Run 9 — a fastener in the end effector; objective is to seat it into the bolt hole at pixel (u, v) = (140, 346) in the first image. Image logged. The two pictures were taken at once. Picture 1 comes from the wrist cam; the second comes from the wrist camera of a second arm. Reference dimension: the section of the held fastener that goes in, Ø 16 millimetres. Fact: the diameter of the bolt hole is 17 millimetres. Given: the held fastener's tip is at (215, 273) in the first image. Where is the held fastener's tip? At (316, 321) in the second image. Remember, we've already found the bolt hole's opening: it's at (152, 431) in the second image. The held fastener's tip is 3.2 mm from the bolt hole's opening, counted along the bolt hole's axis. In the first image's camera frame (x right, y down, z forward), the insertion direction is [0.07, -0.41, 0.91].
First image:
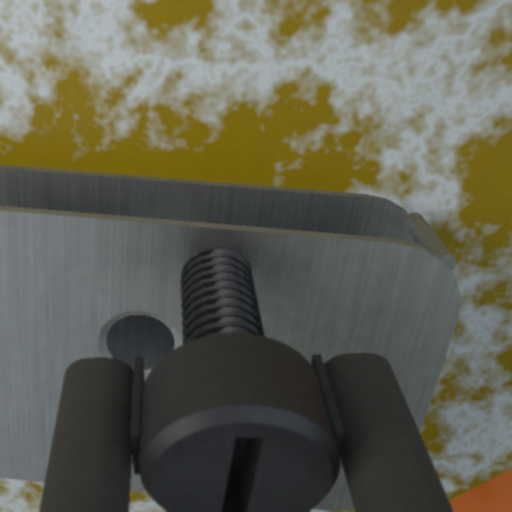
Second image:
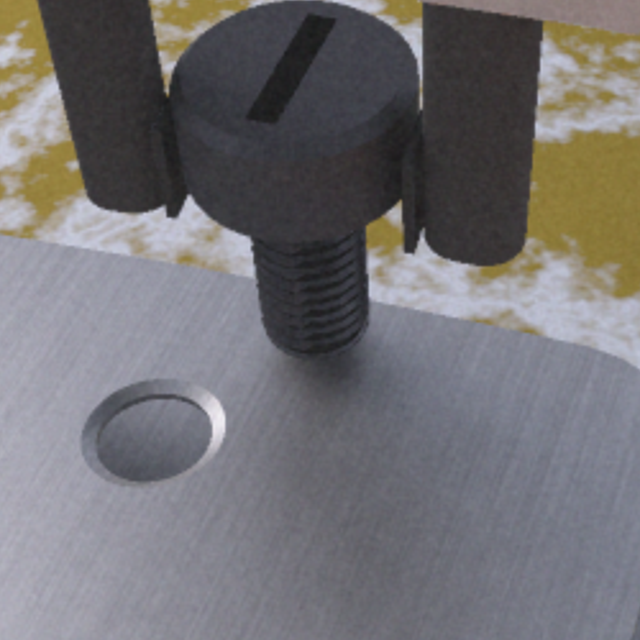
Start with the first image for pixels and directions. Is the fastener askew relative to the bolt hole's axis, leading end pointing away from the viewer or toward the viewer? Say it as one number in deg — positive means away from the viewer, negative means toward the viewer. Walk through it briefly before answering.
Leading end at (215, 273)
30 mm back along its center line: (228, 380)
If it were straight, that would be at (220, 365)
The difference has a component of 15.1 px away from the viewer
At about 4.45 px/mm, that's 15.1 / 4.45 = 3.4 mm
Its tail end leans asin(3.4 / 30) = 7° that way, so its leading end points toward the viewer
=> -7
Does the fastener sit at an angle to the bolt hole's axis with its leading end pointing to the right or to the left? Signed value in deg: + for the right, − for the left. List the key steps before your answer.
Leading end at (215, 273)
30 mm back along its center line: (228, 380)
If it were straight, that would be at (220, 365)
The difference has a component of 9.8 px to the right
At about 5.7 px/mm, that's 9.8 / 5.7 = 1.7 mm
Its tail end leans asin(1.7 / 30) = 3° that way, so its leading end points to the left
=> -3
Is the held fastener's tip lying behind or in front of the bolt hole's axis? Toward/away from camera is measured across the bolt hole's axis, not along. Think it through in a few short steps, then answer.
The first image: leading end at (215, 273), bolt hole at (140, 346)
The second image: leading end at (316, 321), bolt hole at (152, 431)
Let g be the gap along the axis, d the offset away from the first image's camera, and s the offset to the right in the first image
s ≈ 16.6 mm
In the first image it looks -17.6 mm out along the axis: 0.63 g + 0.77 d - 0.07 s = -17.6
In the second image it looks 10.0 mm out along the axis: 0.69 g - 0.6 d - 0.4 s = 10.0
Solving: g = 3.2 mm, d = -24.0 mm
=> In front
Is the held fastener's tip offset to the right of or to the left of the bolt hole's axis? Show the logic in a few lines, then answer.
Leading end at (215, 273), bolt hole at (140, 346)
Gap along the axis ≈ 3.2 mm
Pushed straight in, it lands at (215, 266)
Its miss has a component of 70.5 px to the right
Scale that way ≈ 4.25 px/mm
Offset = 70.5 / 4.25 = 16.6 mm
=> Right
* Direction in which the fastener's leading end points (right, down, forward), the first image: [0.01, -0.52, 0.86]
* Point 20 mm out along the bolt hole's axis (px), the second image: (127, 330)
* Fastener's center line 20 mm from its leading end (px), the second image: (307, 228)
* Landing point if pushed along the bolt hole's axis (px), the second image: (318, 336)
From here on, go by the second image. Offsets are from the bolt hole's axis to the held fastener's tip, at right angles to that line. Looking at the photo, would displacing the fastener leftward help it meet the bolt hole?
Yes
